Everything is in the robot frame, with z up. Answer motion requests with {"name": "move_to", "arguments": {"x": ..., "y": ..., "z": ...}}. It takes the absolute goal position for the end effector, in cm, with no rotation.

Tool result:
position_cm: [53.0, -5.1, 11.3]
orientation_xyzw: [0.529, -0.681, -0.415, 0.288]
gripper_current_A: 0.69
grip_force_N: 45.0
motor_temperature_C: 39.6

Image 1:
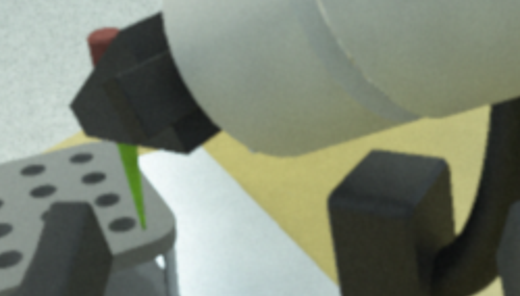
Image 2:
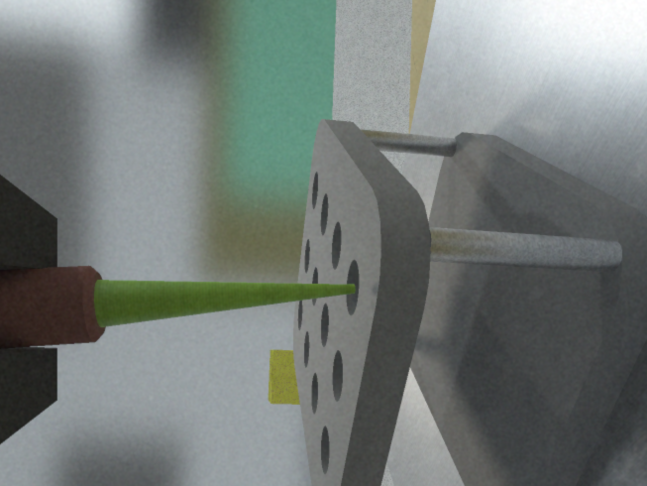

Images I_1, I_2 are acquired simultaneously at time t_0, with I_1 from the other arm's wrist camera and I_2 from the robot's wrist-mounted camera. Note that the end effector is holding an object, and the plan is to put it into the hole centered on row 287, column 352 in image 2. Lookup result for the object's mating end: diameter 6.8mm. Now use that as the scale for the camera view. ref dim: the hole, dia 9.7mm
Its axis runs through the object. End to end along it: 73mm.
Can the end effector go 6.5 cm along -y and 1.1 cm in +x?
{"name": "move_to", "arguments": {"x": 54.1, "y": -11.6, "z": 11.3}}

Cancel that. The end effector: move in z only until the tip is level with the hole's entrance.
{"name": "move_to", "arguments": {"x": 53.0, "y": -5.1, "z": 11.1}}
